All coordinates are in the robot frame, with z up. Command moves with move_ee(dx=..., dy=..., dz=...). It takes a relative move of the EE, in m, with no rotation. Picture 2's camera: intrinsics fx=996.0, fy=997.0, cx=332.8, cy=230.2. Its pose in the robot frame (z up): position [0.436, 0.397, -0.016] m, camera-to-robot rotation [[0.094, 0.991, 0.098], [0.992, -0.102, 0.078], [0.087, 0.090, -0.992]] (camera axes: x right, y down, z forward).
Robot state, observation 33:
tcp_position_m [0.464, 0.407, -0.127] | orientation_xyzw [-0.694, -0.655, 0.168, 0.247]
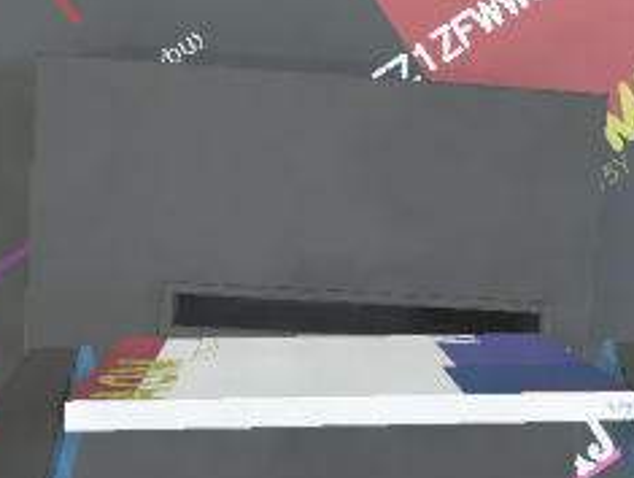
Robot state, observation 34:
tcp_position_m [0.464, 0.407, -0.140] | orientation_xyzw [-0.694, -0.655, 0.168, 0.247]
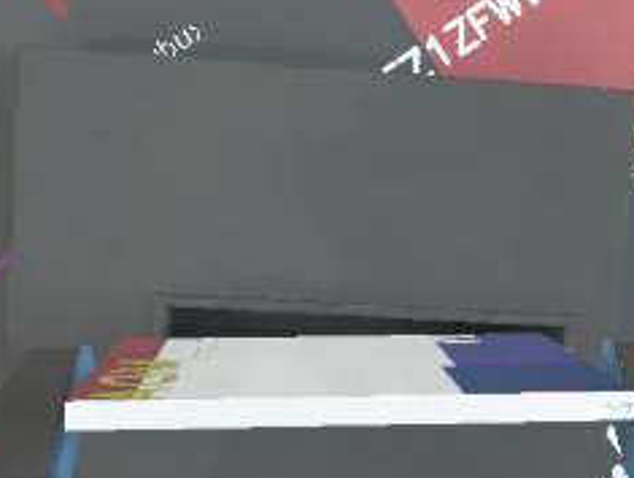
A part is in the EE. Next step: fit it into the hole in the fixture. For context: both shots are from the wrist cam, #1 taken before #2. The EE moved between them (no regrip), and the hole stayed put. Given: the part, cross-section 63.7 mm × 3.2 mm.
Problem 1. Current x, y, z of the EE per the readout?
[0.464, 0.407, -0.140]
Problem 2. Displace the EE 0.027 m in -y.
move_ee(dx=0.000, dy=-0.027, dz=0.000)
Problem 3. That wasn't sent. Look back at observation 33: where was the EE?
[0.464, 0.407, -0.127]
